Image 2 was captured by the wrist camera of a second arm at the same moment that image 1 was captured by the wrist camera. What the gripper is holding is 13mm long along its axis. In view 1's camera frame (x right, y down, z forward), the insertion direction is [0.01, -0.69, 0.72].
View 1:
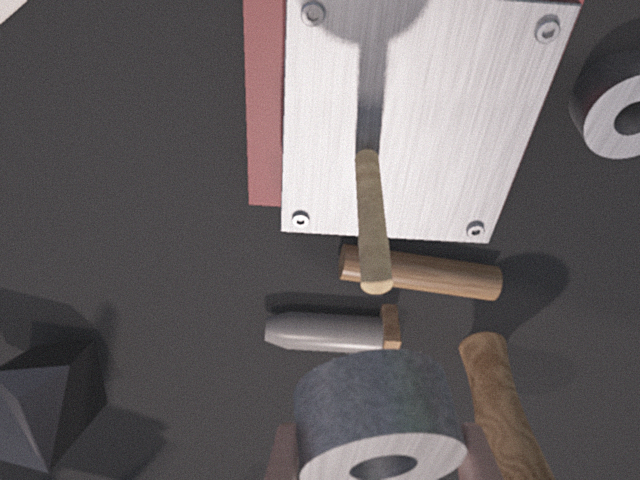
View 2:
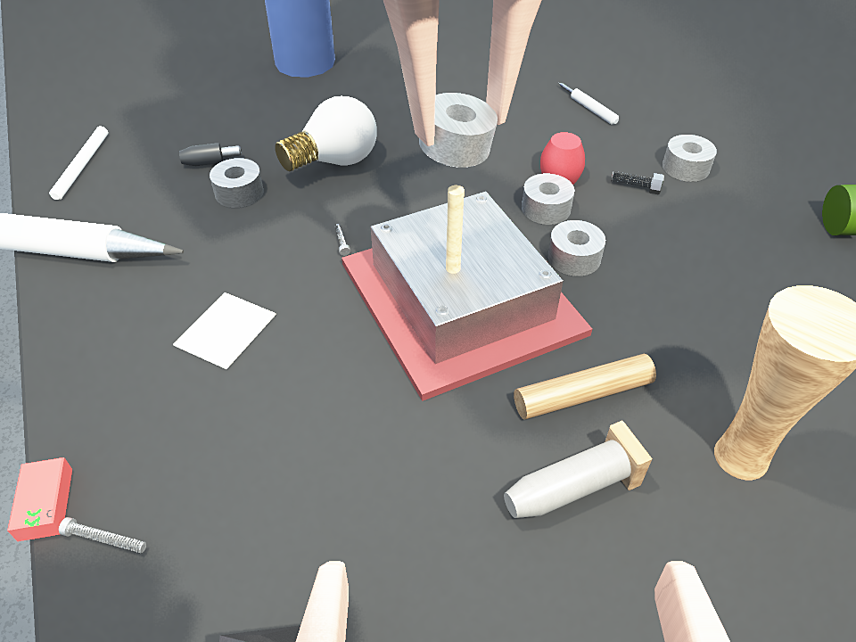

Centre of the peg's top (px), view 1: (376, 283)
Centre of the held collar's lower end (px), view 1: (368, 387)
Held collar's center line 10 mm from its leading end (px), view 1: (379, 445)
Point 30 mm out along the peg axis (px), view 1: (388, 427)
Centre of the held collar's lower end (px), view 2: (454, 145)
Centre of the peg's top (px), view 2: (456, 190)
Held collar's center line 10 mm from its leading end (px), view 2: (459, 121)
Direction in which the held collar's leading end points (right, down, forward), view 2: [-0.15, 0.66, 0.74]
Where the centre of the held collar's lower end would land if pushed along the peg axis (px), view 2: (452, 194)
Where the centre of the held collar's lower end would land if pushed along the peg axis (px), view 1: (363, 289)
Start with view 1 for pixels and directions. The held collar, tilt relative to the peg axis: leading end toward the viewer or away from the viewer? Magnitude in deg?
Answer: 5 degrees toward
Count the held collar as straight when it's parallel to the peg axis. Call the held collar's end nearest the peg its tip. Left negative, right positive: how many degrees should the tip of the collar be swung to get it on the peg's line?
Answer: 7°
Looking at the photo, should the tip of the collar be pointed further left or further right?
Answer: It should be pointed further right.
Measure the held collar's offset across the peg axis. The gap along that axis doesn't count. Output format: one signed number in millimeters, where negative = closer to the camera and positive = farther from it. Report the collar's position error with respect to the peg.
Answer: 1.5
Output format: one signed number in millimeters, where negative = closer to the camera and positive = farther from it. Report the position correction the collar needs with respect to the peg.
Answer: -1.5
